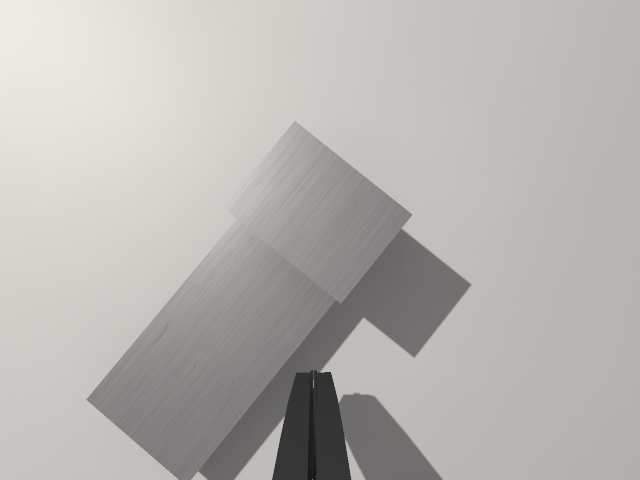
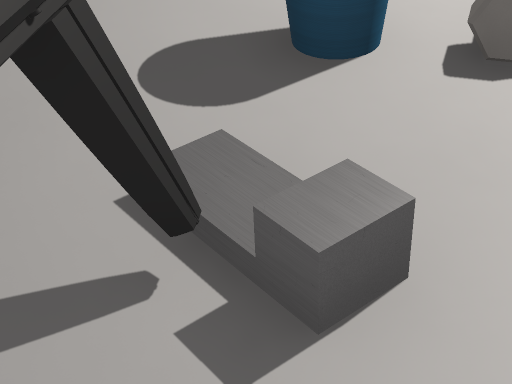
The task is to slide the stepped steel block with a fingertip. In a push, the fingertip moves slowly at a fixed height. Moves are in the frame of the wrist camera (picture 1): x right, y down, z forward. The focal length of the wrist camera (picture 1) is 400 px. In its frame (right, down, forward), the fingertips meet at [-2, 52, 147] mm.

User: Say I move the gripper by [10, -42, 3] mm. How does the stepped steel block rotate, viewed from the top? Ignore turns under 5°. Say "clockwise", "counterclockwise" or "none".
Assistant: counterclockwise

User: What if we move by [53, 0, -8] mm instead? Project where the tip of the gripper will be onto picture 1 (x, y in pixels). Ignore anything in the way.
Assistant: [467, 390]
